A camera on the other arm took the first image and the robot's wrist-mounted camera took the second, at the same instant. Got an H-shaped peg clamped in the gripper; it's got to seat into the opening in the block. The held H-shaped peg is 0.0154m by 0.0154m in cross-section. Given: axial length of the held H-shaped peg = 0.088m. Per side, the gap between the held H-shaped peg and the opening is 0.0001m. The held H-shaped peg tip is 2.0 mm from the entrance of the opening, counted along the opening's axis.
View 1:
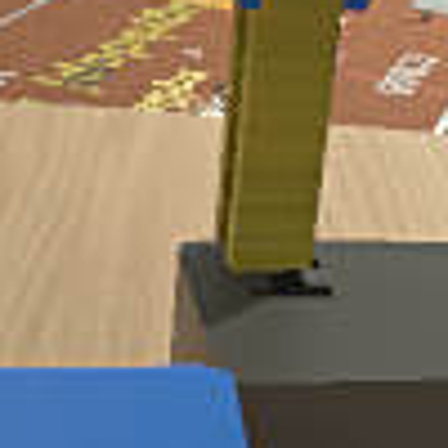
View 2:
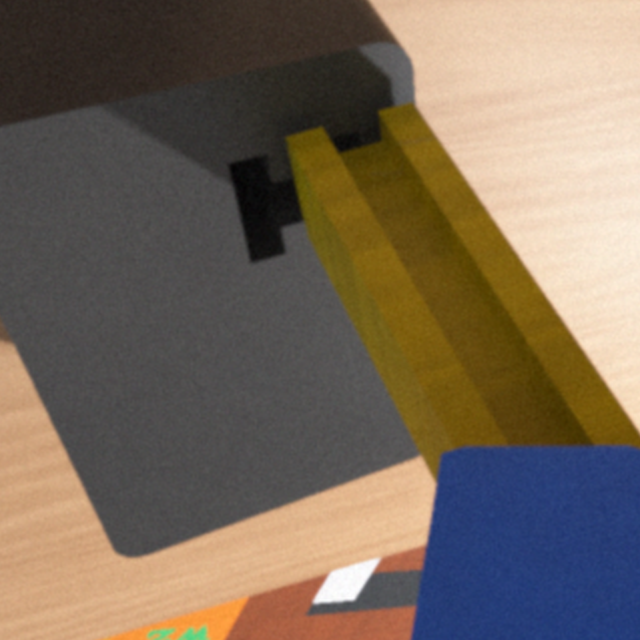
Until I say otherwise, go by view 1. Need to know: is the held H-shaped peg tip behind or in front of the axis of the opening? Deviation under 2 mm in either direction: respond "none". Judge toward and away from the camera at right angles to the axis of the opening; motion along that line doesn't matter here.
behind

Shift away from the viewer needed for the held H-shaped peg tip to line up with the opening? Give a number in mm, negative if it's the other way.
-5.6

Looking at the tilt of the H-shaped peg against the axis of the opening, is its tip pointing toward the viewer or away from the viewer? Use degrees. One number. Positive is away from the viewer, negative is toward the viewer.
0.0

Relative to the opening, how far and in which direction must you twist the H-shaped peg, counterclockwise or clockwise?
Twist it 2.2° clockwise.

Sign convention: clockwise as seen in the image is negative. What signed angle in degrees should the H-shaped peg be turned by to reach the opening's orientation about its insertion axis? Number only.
-2.2

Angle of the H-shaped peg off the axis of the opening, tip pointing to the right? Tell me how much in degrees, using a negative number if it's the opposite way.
0.0

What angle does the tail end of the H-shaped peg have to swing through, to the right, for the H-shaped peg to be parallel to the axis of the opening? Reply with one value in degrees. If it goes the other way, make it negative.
0.0
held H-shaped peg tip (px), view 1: x=261, y=251
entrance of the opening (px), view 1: x=285, y=277
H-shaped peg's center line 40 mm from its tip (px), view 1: x=282, y=52
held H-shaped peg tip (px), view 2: x=359, y=171
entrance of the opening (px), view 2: x=303, y=198
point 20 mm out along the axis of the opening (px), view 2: x=360, y=305
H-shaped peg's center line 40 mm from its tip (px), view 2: x=497, y=404
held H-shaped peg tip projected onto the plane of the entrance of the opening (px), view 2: x=353, y=162
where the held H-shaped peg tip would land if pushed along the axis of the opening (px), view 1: x=260, y=260

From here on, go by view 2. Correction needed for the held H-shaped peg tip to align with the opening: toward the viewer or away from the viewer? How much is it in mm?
away, 1.4 mm

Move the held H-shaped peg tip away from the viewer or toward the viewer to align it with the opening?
away

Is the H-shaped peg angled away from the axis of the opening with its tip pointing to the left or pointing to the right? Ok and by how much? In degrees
0.0°
